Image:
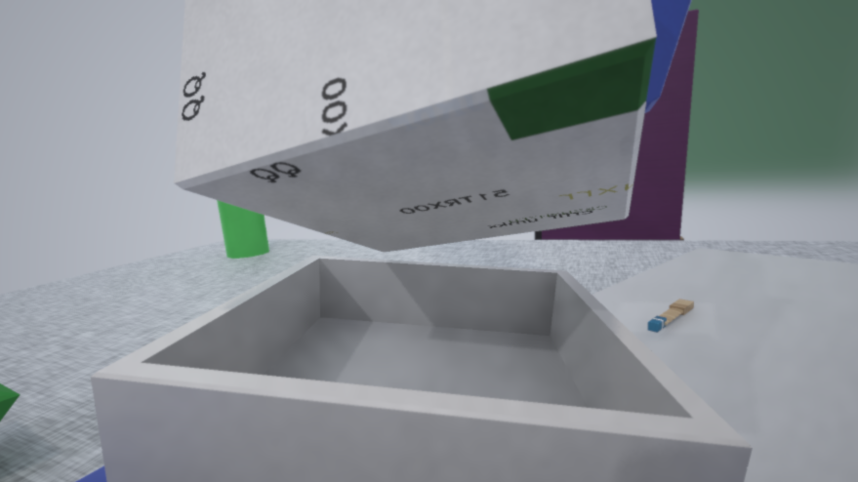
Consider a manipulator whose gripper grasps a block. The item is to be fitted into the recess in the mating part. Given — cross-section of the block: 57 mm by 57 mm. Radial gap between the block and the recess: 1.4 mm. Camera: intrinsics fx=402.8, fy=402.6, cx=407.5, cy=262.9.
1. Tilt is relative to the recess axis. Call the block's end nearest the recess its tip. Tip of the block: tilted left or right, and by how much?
Right by 5°
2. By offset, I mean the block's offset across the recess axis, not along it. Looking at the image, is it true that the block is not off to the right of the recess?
No
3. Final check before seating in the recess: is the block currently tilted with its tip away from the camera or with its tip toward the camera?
It is tilted with its tip 22° toward the camera.
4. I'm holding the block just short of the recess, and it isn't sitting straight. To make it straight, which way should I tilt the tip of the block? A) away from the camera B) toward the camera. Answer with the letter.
A
